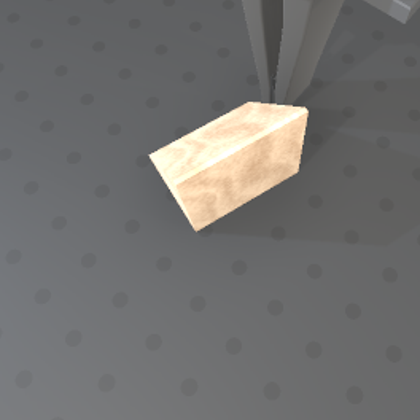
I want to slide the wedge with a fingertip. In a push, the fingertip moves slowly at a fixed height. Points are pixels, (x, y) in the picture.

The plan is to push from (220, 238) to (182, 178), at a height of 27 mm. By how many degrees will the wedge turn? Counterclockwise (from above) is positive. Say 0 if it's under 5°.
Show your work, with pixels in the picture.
In the picture, it goes mostly up.
The center of mass is at (228, 157). Projected to the push's height, it's at (226, 147).
The push's line passes left of the center of mass.
Pushing up, left of the center of mass, turns it clockwise.
Answer: -36
